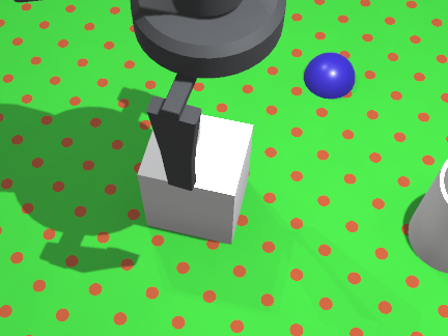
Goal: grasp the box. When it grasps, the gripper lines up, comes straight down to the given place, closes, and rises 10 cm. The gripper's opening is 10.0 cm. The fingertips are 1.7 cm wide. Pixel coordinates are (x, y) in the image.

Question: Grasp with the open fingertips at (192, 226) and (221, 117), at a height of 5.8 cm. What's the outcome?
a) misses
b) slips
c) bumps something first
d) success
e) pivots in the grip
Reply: d
